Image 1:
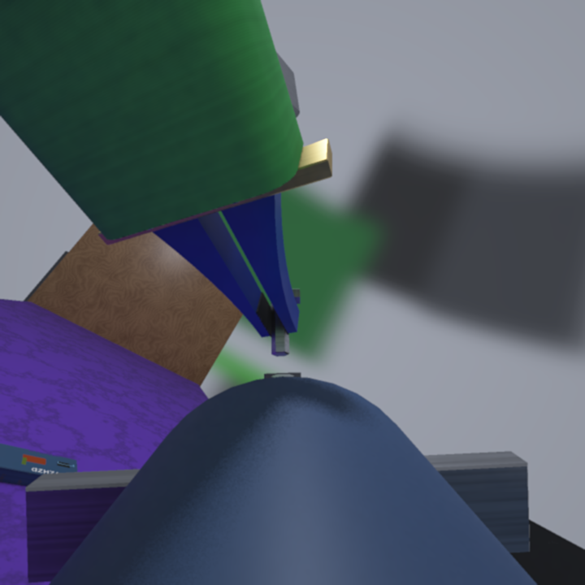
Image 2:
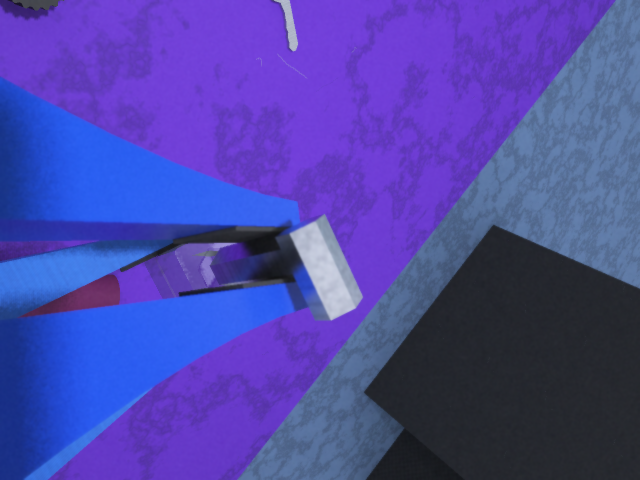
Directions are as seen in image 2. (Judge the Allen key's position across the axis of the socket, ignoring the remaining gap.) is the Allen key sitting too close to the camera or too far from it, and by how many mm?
too close to the camera, 2.7 mm
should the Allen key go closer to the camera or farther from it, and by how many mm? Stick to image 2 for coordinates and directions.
farther from the camera, 2.7 mm
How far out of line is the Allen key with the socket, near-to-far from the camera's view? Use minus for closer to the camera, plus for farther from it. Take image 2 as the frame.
-2.7 mm
